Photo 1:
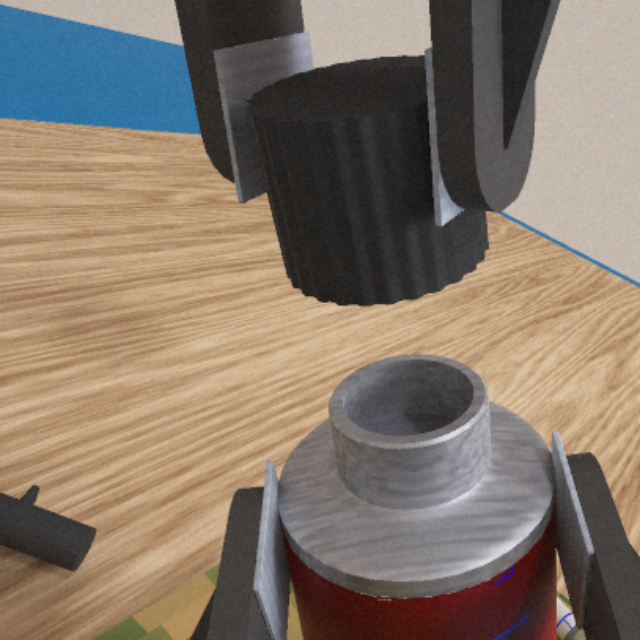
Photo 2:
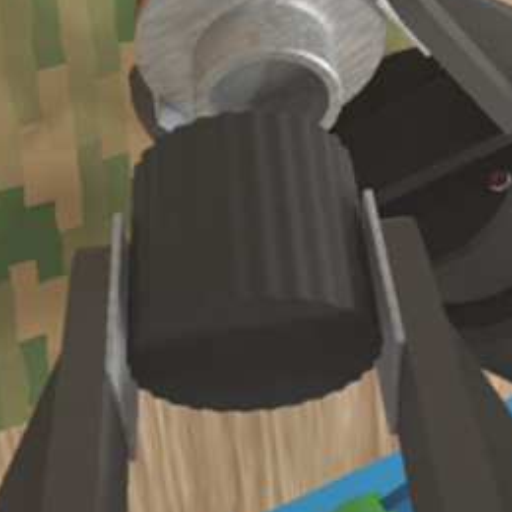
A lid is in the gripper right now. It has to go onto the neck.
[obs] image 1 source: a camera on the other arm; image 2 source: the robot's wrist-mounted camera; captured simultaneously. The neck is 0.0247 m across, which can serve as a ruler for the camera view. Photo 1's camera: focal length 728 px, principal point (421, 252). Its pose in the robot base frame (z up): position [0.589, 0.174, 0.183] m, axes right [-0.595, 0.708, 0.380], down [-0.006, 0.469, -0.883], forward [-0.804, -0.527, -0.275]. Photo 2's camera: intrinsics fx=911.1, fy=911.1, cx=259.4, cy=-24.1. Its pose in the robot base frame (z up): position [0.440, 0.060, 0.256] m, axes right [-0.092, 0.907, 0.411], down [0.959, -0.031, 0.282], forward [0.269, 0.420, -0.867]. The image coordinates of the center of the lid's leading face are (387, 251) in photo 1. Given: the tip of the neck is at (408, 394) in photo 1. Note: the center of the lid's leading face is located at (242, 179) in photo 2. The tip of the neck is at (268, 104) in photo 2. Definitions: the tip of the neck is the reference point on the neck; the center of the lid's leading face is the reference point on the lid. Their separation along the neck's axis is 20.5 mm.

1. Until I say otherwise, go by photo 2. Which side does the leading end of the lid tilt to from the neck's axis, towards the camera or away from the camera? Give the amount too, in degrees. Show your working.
If it were straight, the lid would be seen about 50° from end-on
It's seen about 56° from end-on
Its back end leans 56 - 50 = 6° away from the camera, so its leading end points towards the camera
Answer: 6° towards
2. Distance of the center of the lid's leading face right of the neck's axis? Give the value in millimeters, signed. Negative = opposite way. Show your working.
Leading end at (242, 179), neck at (268, 104)
Gap along the axis ≈ 20.5 mm
Pushed straight on, it lands at (234, 78)
Its miss has a component of 31.7 px left
Scale that way ≈ 6.17 px/mm
Offset = 31.7 / 6.17 = 5.1 mm
Answer: -5.1
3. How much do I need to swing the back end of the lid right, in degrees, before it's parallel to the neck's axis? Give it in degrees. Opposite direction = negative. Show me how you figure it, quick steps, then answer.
Leading end at (242, 179)
20 mm back along its center line: (252, 312)
If it were straight, that would be at (252, 305)
The difference has a component of 1.6 px left
At about 7.98 px/mm, that's 1.6 / 7.98 = 0.2 mm
Its back end leans asin(0.2 / 20) = 1° that way, so its leading end points right
Answer: 1
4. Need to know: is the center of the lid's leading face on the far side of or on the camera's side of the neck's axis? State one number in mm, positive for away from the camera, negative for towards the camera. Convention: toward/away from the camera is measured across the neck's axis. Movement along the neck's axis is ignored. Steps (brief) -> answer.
Photo 2: leading end at (242, 179), neck at (268, 104)
Photo 1: leading end at (387, 251), neck at (408, 394)
Let g be the gap along the axis, d the offset away from photo 2's camera, and s the offset to the right in photo 2
s ≈ -5.1 mm
In photo 2 it looks 9.9 mm out along the axis: 0.72 g + 0.69 d + 0.02 s = 9.9
In photo 1 it looks 21.7 mm out along the axis: 0.83 g - 0.48 d - 0.28 s = 21.7
Solving: g = 20.5 mm, d = -6.9 mm
Answer: -6.9
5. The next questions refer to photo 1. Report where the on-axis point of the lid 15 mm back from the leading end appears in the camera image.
(372, 160)
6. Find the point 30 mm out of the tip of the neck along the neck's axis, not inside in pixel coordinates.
(389, 211)
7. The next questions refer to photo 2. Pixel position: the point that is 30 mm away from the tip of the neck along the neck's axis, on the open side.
(287, 260)
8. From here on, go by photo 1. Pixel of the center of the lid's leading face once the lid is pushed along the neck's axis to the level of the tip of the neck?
(399, 366)
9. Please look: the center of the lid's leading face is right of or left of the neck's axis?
Left
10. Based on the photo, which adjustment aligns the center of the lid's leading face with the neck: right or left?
Right
